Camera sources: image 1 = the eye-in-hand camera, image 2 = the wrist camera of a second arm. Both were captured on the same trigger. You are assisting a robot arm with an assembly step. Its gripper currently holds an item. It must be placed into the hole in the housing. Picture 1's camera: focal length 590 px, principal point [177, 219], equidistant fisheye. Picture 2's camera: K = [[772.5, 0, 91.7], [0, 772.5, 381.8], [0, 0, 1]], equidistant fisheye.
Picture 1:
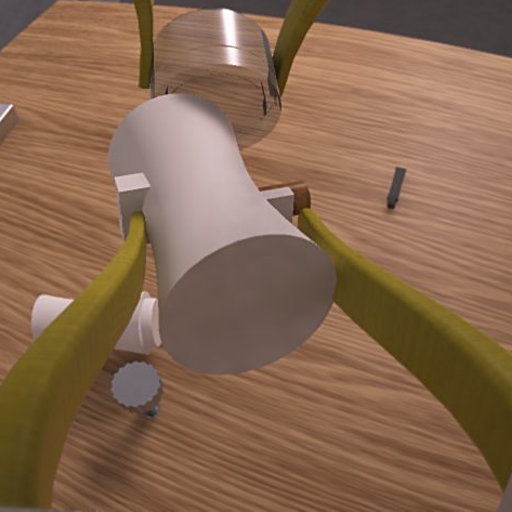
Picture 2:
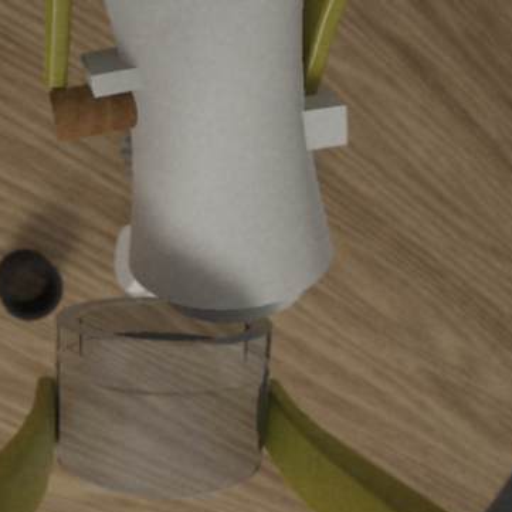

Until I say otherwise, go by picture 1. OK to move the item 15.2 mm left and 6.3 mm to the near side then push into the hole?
Not yet. That move goes the wrong way. Swing the item's rear end 14° left and 21° to the far side, pivoting on its tip. Shift the item 15.2 mm right and 6.3 mm to the near side. Then guide it straight in.

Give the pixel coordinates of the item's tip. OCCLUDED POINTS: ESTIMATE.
[168, 144]

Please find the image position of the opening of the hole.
[216, 112]

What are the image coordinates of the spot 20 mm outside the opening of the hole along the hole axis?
[220, 163]

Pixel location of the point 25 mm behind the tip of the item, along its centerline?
[188, 185]

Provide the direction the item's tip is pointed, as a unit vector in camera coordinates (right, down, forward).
[-0.24, -0.56, 0.79]

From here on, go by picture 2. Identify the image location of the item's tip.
[232, 278]

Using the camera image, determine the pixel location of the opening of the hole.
[164, 318]

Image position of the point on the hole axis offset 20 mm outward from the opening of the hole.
[167, 210]

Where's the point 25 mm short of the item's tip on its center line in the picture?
[222, 163]

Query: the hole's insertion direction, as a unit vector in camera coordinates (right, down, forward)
[-0.01, 0.95, 0.30]

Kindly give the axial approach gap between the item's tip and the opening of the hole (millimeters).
6.2

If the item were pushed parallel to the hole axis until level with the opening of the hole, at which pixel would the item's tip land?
[230, 309]

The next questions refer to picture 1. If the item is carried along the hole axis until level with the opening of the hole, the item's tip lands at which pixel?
[167, 129]
